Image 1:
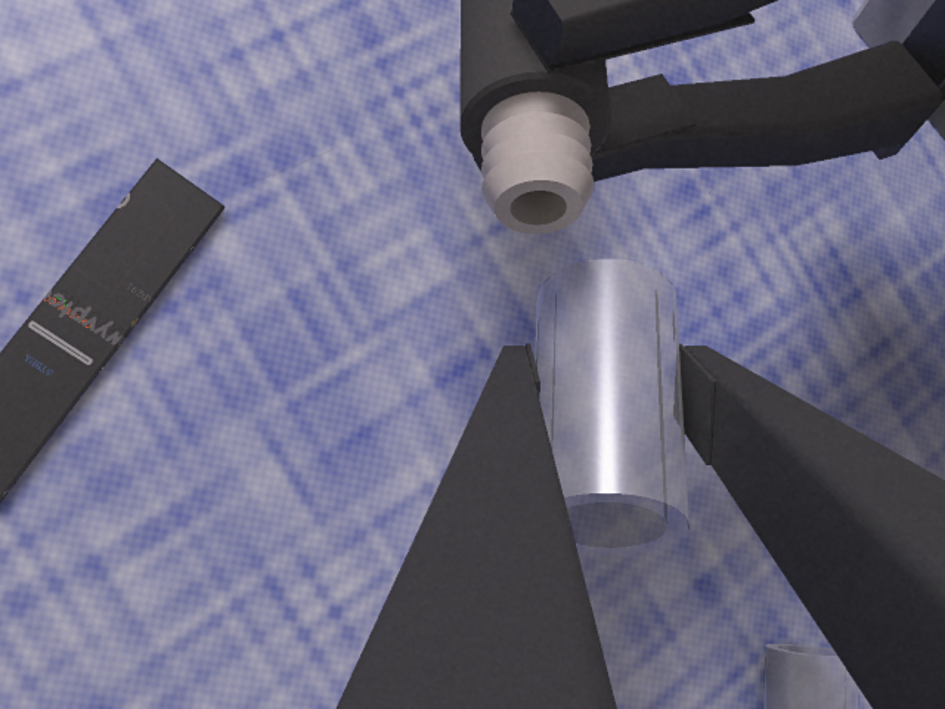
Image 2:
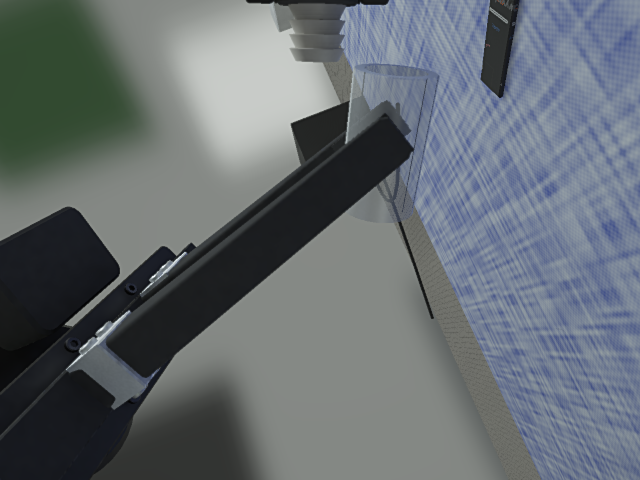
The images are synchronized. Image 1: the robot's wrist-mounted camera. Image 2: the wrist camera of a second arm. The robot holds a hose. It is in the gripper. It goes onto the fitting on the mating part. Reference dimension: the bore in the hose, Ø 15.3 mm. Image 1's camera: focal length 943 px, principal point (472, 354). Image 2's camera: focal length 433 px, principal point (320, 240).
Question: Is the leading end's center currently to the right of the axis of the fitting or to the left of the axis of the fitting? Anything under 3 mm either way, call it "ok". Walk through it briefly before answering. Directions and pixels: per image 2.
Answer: Leading end at (396, 70), fitting at (316, 61)
Gap along the axis ≈ 1.1 mm
Pushed straight on, it lands at (396, 65)
Its miss has a component of 79.6 px to the right
Scale that way ≈ 3.93 px/mm
Offset = 79.6 / 3.93 = 20.3 mm
Answer: Right
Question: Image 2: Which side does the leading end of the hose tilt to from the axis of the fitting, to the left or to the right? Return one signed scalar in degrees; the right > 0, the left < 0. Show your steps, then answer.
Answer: Leading end at (396, 70)
30 mm back along its center line: (379, 185)
If it were straight, that would be at (386, 189)
The difference has a component of 7.2 px to the left
At about 3.69 px/mm, that's 7.2 / 3.69 = 2.0 mm
Its tail end leans asin(2.0 / 30) = 4° that way, so its leading end points to the right
Answer: 4
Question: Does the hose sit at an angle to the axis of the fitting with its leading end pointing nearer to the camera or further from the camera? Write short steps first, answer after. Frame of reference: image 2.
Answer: Leading end at (396, 70)
30 mm back along its center line: (379, 185)
If it were straight, that would be at (386, 189)
The difference has a component of 2.7 px further from the camera
At about 1.19 px/mm, that's 2.7 / 1.19 = 2.3 mm
Its tail end leans asin(2.3 / 30) = 4° that way, so its leading end points nearer to the camera
Answer: Nearer
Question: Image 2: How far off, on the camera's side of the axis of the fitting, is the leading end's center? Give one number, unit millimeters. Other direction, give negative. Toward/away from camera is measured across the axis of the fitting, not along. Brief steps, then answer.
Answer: Image 2: leading end at (396, 70), fitting at (316, 61)
Image 1: leading end at (606, 300), fitting at (538, 208)
Let g be the gap along the axis, d the offset away from image 2's camera, and s the offset to the right in image 2
s ≈ 20.2 mm
In image 2 it looks 1.9 mm out along the axis: 1.0 g - 0.05 d = 1.9
In image 1 it looks 9.6 mm across the axis (right is positive): -0.99 d - 0.17 s = 9.6
Solving: g = 1.2 mm, d = -13.2 mm
Answer: 13.2
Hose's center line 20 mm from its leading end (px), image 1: (607, 417)
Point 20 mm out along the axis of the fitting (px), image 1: (543, 341)
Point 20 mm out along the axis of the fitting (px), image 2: (316, 135)
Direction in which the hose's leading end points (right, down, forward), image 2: [0.07, -0.86, -0.50]
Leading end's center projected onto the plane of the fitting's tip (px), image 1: (605, 293)
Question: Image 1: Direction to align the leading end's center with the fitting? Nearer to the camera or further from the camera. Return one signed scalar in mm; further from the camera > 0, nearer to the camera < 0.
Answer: -22.5
